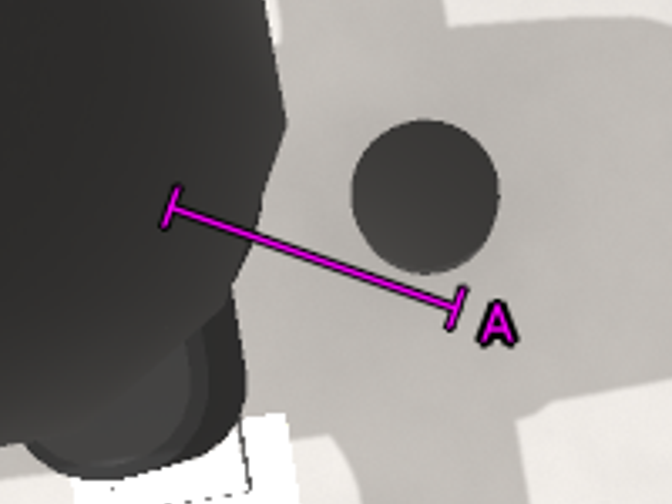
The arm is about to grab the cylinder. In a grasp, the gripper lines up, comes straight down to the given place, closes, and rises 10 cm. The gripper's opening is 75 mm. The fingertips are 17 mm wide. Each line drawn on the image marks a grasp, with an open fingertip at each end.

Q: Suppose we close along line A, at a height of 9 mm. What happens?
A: A finger catches its edge, and pushes it aside.
